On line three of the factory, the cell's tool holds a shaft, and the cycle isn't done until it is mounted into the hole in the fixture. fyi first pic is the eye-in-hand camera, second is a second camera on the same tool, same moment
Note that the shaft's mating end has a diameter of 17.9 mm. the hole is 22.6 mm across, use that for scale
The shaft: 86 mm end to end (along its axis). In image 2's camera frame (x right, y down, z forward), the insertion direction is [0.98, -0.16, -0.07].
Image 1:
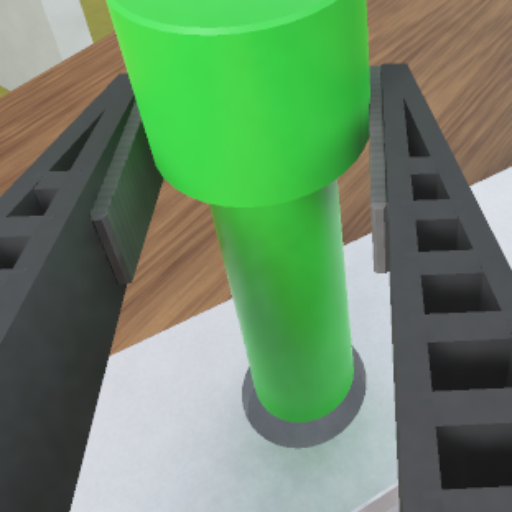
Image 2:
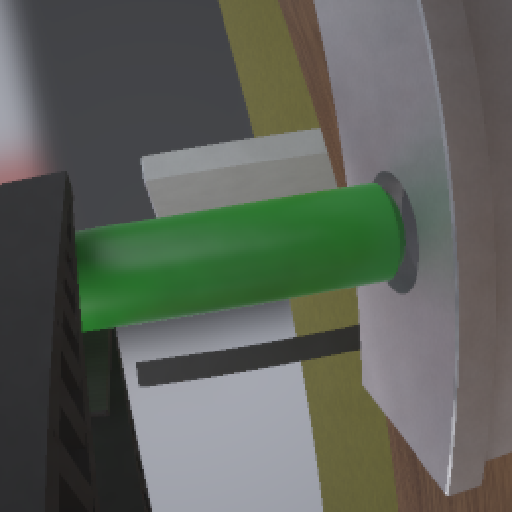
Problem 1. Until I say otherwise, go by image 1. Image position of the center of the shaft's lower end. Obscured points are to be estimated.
[305, 378]

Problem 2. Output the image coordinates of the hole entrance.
[304, 384]

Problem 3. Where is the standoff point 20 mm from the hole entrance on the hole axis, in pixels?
[293, 319]

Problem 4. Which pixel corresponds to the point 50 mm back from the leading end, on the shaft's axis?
[273, 188]

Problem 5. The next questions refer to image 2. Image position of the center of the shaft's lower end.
[389, 229]

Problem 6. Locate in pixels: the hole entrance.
[392, 233]

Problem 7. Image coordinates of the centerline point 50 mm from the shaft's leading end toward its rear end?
[117, 275]

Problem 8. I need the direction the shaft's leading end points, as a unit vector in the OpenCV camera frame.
[0.98, -0.16, -0.07]

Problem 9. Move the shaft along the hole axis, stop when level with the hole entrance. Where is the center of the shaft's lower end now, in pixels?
[390, 229]

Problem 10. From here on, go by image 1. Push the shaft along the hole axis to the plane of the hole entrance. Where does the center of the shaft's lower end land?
[305, 379]

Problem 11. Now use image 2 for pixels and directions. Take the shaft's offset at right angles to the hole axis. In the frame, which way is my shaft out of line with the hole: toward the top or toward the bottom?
top

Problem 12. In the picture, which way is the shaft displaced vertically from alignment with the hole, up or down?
Up

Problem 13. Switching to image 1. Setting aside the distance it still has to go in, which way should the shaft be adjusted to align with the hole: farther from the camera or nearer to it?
Nearer

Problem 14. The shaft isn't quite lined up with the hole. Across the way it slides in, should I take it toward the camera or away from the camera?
toward
